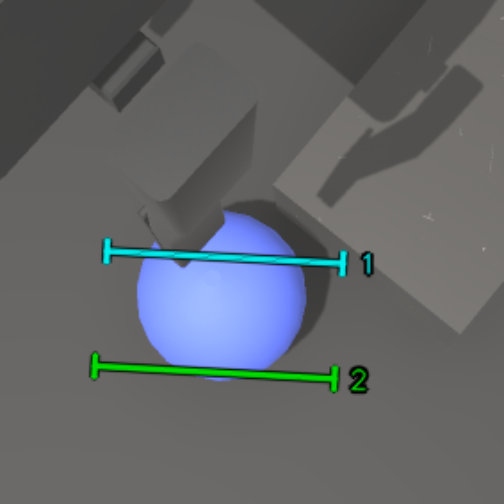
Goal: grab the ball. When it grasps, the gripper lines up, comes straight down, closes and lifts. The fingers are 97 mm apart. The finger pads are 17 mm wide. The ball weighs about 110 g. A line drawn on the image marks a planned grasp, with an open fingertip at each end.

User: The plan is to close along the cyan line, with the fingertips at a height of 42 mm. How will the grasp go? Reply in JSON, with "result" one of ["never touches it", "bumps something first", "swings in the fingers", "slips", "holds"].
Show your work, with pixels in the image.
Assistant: Open fingertips: [107, 251] and [342, 263]
Way in: clear.
The fingers overlap it by 27 mm from their tips.
Width at the pads: 65 mm
Once gripped, the pads press on it about 15° from head-on.
Weight: about 110 g
Center of mass: [222, 296], 15 mm horizontally from the middle of where it's gripped
The pads can hold that.
Answer: {"result": "holds"}
